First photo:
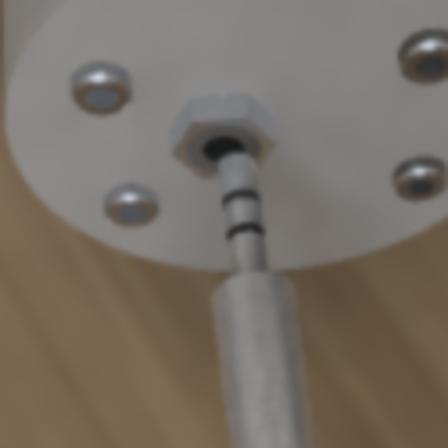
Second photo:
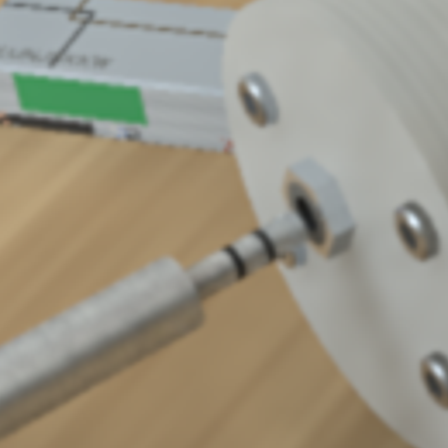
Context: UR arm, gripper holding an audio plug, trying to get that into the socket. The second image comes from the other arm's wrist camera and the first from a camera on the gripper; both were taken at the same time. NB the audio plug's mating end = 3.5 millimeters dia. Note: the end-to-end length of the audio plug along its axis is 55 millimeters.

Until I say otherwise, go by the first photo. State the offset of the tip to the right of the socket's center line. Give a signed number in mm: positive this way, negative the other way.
1.1
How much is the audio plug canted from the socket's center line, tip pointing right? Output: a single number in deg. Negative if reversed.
-3
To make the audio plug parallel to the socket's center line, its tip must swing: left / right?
Right
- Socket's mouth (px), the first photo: [223, 149]
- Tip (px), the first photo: [235, 160]
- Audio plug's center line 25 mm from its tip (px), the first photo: [268, 404]
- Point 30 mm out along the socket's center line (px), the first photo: [241, 445]
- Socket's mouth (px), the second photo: [306, 213]
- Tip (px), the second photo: [301, 224]
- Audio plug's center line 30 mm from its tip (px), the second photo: [38, 372]
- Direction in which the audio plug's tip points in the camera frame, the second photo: [0.78, -0.41, 0.48]
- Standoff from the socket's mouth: 1.2 mm
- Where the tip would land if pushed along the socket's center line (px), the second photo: [312, 219]
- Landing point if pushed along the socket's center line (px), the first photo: [235, 148]
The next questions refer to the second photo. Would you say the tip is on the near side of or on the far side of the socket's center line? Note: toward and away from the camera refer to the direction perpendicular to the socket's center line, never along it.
Near side
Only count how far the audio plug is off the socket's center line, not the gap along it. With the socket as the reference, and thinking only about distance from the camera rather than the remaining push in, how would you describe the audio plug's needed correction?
Further from the camera
